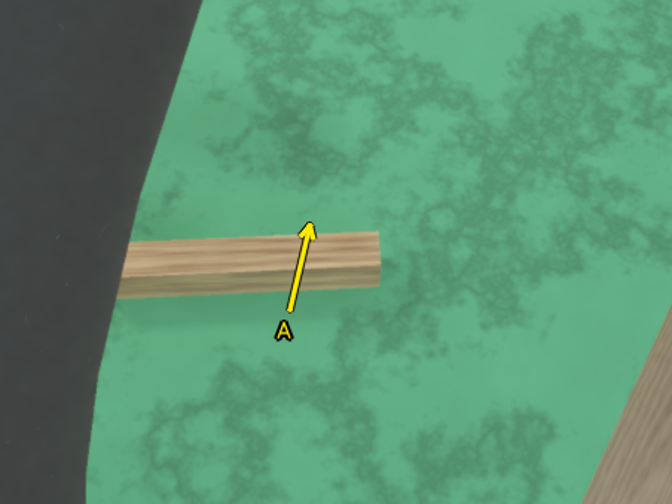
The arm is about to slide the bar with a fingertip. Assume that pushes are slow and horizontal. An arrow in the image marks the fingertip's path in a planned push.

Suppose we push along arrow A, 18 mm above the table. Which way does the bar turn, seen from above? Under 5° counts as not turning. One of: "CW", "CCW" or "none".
CCW
